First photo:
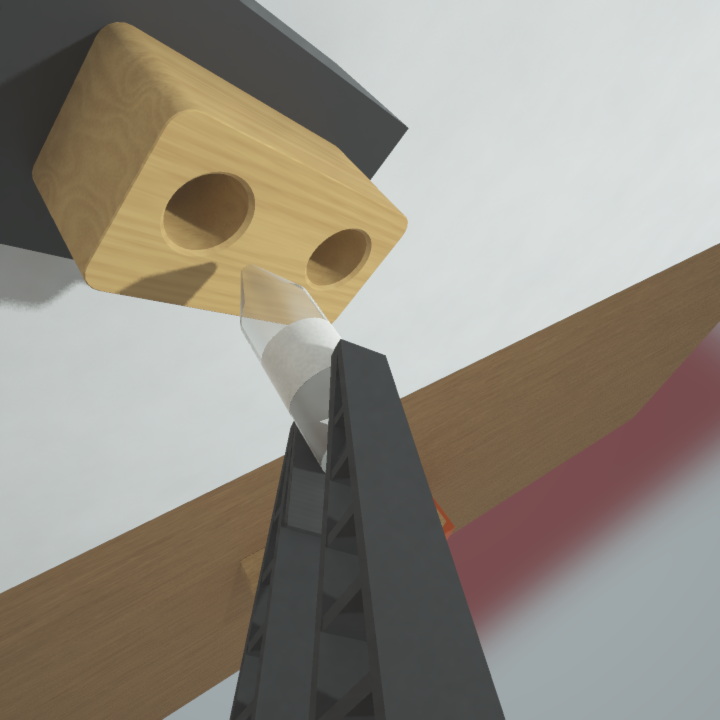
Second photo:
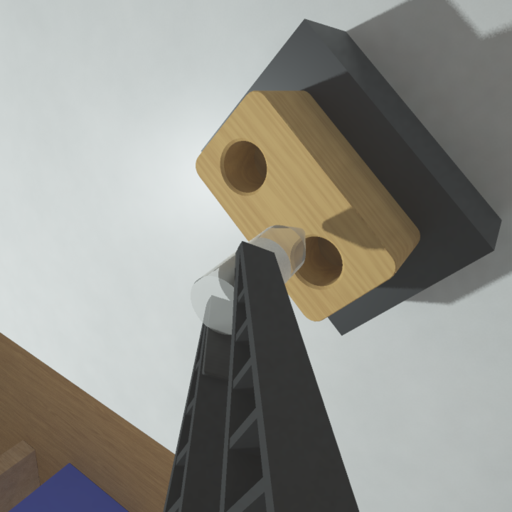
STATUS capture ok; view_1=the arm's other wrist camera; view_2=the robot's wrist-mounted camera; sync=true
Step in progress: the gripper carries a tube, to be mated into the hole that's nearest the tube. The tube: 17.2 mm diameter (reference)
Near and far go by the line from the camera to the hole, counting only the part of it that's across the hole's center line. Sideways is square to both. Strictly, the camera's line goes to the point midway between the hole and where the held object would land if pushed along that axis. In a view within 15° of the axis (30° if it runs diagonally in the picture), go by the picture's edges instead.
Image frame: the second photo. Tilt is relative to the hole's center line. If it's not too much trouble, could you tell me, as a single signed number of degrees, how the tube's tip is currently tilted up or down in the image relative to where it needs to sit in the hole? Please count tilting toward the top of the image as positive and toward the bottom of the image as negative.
+5°

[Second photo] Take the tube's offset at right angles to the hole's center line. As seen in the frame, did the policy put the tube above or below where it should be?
Above

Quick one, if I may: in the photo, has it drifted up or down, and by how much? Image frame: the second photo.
Up, 12.4 mm
